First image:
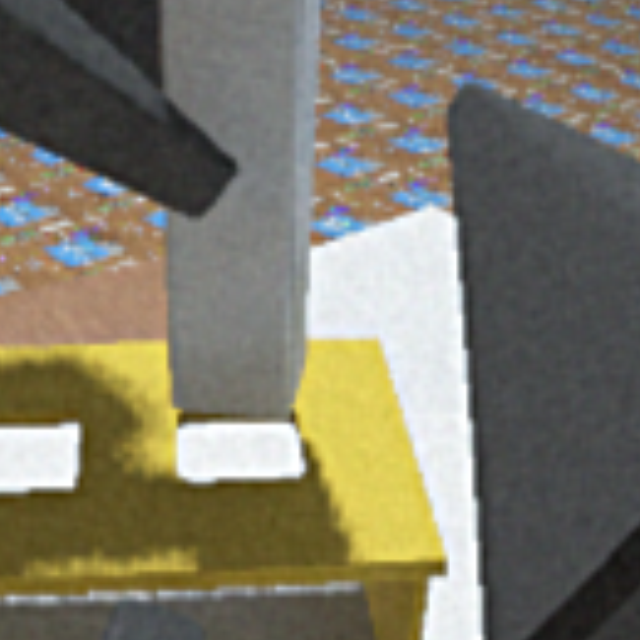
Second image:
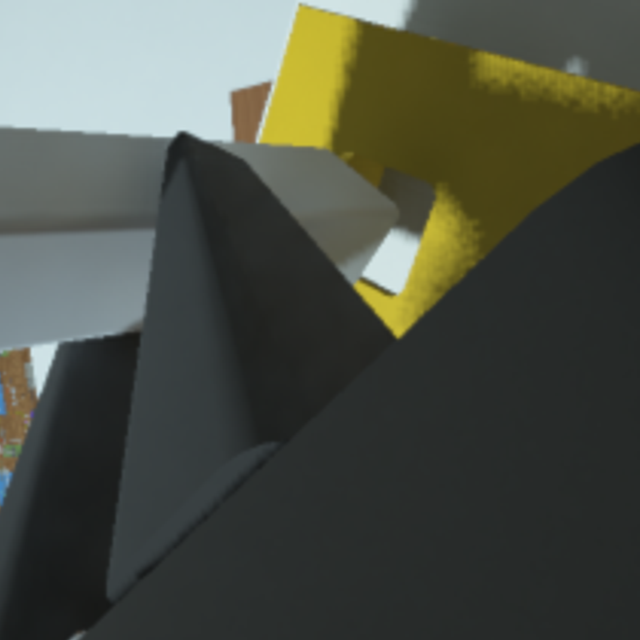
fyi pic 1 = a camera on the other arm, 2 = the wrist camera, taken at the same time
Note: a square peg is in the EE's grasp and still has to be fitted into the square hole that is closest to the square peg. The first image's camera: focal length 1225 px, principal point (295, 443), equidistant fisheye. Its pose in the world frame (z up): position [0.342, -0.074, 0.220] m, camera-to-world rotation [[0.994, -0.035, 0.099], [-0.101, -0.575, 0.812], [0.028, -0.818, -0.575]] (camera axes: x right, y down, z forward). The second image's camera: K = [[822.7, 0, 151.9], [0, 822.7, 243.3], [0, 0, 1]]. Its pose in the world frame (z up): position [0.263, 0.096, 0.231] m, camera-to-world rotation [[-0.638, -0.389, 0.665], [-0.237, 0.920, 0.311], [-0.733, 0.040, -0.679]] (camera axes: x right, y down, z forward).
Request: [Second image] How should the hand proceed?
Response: Twist the square peg 15° counterclockwise, as seen from its tail end. Then slide it straight in.

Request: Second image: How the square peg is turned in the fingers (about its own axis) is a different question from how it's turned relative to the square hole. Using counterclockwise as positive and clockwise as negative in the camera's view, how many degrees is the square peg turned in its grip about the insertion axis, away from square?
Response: +9°

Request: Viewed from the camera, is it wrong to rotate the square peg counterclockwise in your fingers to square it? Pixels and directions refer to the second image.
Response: Yes
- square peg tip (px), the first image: (239, 382)
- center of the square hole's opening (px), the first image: (239, 440)
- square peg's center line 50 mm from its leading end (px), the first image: (241, 153)
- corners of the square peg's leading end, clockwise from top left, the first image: (195, 346), (308, 358), (288, 422), (166, 408)
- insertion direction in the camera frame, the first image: [-0.03, 0.82, 0.57]
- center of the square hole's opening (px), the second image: (368, 223)
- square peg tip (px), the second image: (330, 223)
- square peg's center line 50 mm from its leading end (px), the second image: (157, 230)
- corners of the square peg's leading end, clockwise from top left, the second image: (320, 142), (403, 211), (340, 305), (266, 234)
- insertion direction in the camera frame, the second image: [0.73, -0.04, 0.68]
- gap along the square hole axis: 14.6 mm
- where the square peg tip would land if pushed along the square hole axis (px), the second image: (368, 222)
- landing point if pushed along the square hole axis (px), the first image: (239, 440)
